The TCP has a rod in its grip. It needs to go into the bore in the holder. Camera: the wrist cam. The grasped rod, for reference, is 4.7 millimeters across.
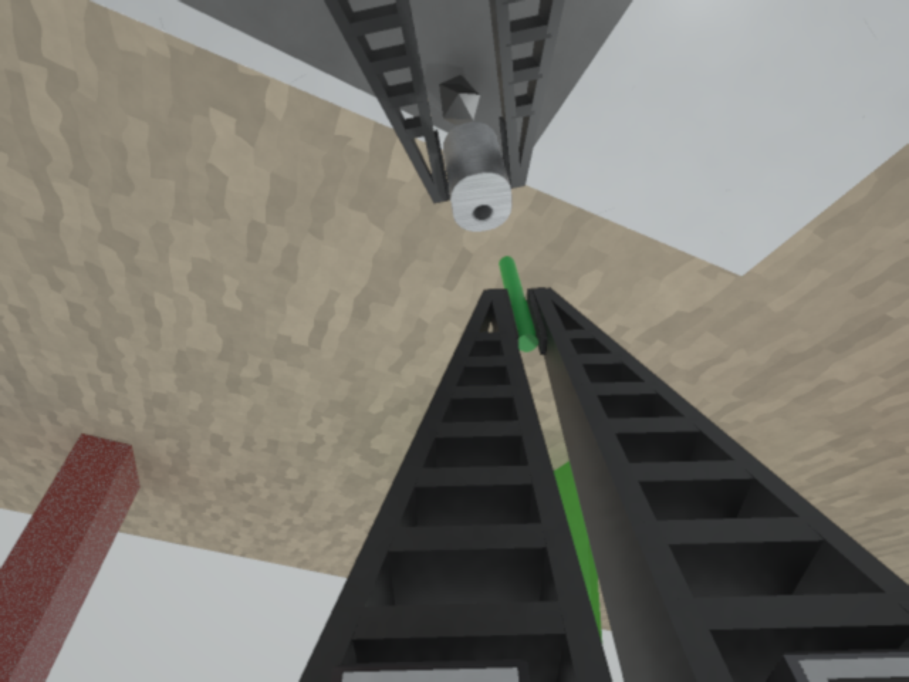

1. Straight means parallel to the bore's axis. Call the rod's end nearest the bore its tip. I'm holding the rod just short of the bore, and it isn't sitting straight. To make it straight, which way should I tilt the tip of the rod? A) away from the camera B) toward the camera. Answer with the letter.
B
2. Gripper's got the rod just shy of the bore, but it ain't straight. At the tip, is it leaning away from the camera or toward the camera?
Away
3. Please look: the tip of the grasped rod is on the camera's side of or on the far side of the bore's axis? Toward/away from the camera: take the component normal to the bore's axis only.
Camera's side
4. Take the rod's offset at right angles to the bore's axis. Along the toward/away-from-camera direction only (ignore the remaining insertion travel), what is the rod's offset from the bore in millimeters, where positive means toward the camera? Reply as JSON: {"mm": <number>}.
{"mm": 3.2}
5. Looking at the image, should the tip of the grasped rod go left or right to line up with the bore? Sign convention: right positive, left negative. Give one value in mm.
-3.7
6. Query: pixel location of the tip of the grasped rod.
[506, 263]
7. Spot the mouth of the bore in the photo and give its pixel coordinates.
[482, 213]
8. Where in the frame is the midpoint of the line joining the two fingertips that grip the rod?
[516, 296]
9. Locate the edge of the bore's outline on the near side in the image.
[481, 206]
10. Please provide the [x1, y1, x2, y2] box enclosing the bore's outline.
[473, 205, 492, 221]
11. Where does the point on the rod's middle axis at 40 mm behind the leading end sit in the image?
[526, 339]
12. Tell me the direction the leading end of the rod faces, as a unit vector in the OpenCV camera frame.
[-0.02, -0.54, 0.84]
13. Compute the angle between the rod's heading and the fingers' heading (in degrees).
0 degrees
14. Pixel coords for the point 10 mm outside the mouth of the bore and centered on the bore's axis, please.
[487, 233]
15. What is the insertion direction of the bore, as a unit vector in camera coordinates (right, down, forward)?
[-0.10, -0.78, 0.62]
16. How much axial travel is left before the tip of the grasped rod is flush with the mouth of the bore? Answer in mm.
27.8 mm
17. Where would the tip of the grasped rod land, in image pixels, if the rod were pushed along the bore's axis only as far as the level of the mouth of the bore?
[492, 202]
